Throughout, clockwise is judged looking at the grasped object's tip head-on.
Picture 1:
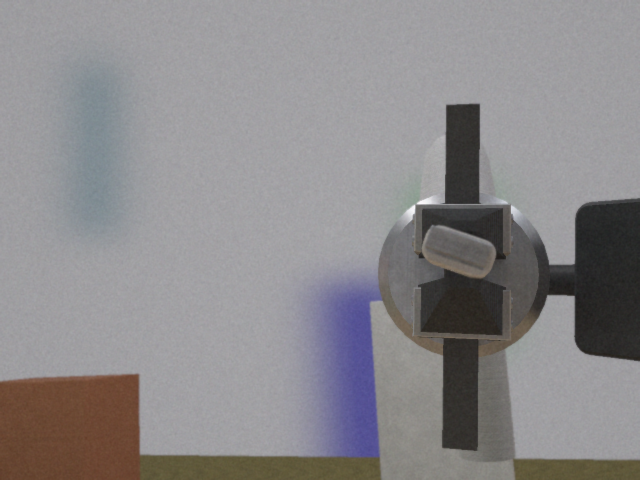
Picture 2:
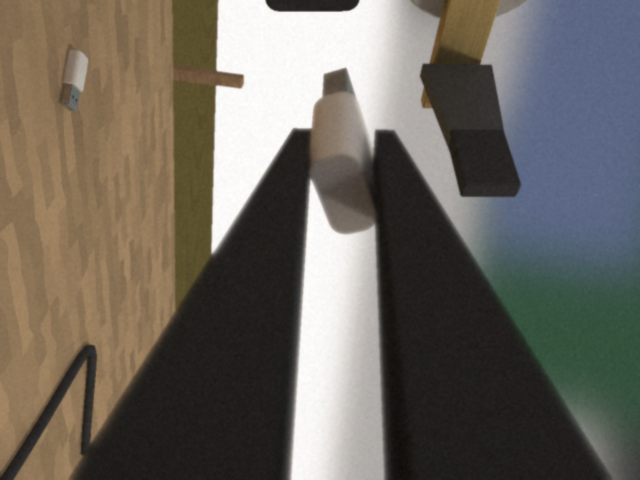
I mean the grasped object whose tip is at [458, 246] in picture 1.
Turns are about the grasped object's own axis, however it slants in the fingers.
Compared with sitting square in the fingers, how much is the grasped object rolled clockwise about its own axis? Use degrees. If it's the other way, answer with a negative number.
19
